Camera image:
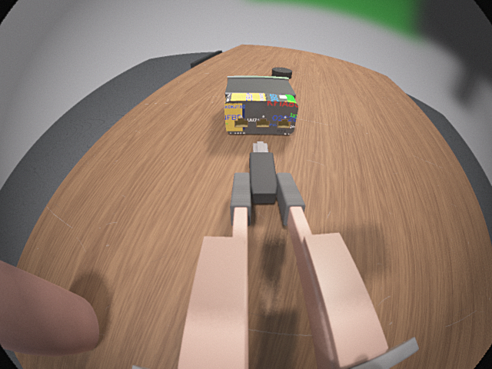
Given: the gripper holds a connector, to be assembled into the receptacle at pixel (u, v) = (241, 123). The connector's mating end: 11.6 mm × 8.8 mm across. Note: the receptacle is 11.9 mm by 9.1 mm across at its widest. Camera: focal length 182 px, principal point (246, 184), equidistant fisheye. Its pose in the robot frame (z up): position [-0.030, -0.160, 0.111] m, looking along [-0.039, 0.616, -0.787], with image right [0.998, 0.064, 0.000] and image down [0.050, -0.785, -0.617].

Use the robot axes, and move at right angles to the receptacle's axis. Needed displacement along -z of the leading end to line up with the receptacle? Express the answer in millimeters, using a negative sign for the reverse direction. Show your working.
Move right ≈ -16.2 mm, along [1.00, 0.06, 0.04]
Move to the far side ≈ -3.4 mm, along [0.04, 0.00, -1.00]
z: -16.2 × 0.04 + -3.4 × -1.0 = 2.8 mm
Final answer: -2.8

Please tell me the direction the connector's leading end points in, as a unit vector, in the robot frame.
[-0.06, 1.00, 0.00]

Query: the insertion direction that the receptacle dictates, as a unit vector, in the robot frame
[-0.06, 1.00, 0.00]

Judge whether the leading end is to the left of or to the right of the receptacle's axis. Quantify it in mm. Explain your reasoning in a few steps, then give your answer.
Leading end at (259, 146), receptacle at (241, 123)
Gap along the axis ≈ 30.6 mm
Pushed straight in, it lands at (258, 126)
Its miss has a component of 16.8 px right
Scale that way ≈ 1.03 px/mm
Offset = 16.8 / 1.03 = 16.3 mm
Final answer: 16.3 mm right

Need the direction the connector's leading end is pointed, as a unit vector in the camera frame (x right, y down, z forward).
[0.00, -0.79, 0.62]

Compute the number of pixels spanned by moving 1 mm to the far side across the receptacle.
0.9

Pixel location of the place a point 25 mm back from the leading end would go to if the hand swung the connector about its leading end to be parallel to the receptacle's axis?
(261, 167)

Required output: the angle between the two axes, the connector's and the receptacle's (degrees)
0
